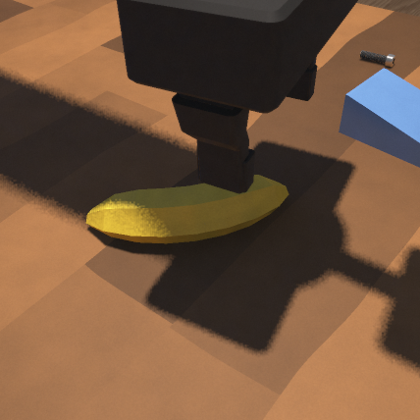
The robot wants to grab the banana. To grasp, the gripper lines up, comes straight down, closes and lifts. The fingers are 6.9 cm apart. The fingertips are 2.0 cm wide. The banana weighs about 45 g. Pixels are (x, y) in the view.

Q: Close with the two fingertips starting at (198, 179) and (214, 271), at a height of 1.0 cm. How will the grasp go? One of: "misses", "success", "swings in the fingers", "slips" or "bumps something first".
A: success
